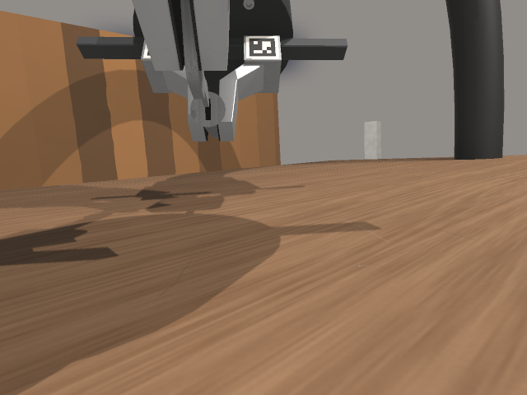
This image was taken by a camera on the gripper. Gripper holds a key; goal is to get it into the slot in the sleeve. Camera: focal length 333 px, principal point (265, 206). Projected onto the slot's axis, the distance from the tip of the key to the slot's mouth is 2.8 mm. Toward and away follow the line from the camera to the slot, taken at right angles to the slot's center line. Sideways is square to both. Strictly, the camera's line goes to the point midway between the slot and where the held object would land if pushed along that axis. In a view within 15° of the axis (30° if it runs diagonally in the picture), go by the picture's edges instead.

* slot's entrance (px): (207, 109)
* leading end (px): (206, 98)
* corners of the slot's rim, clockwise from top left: (204, 98), (210, 98), (210, 119), (205, 119)
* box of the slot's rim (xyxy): [204, 98, 210, 119]
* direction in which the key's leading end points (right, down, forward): [-0.11, -0.04, 0.99]
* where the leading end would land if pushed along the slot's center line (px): (207, 100)
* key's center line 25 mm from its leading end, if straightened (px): (196, 76)
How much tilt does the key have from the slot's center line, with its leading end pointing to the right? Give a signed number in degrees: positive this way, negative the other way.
-3
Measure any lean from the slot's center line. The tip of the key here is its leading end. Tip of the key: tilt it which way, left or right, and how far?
3° to the right
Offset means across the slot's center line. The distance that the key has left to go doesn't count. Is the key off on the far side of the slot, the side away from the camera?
Yes
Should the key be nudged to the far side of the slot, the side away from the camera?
No
